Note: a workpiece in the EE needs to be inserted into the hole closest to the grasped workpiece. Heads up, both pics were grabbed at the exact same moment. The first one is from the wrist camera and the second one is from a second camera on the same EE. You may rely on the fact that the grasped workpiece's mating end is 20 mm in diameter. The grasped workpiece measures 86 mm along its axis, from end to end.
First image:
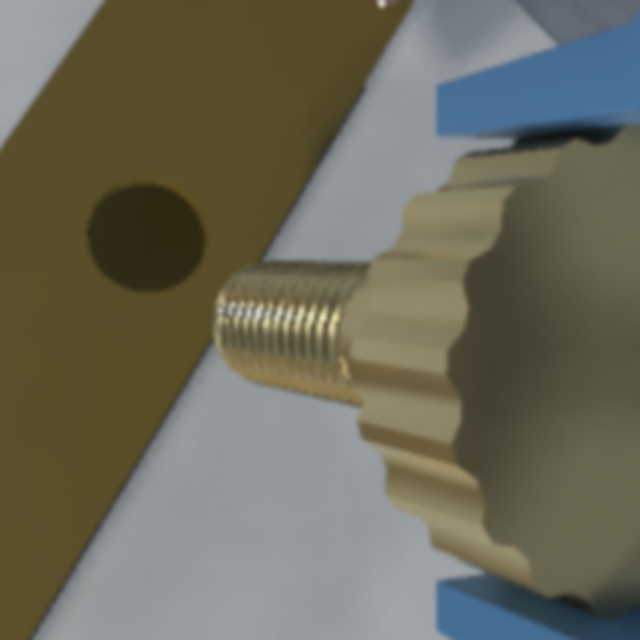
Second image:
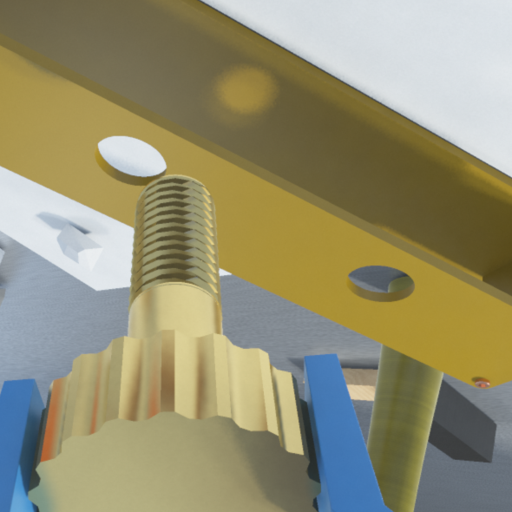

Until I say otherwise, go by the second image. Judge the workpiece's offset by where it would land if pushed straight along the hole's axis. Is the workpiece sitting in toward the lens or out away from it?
in
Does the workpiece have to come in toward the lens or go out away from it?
out
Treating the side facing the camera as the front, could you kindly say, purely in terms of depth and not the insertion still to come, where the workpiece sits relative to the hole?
In front of it
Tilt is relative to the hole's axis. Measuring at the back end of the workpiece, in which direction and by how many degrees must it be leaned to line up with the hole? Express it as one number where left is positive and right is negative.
+8°
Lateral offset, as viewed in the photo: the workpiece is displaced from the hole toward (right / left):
Right
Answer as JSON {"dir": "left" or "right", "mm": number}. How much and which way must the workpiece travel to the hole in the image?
{"dir": "left", "mm": 15.0}
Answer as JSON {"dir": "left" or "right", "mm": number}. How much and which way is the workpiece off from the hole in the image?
{"dir": "right", "mm": 15.0}
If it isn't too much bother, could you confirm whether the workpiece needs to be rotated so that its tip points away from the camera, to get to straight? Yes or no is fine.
No
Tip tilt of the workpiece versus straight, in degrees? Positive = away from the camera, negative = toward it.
+21°
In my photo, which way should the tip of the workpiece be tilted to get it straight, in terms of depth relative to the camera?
Toward the camera
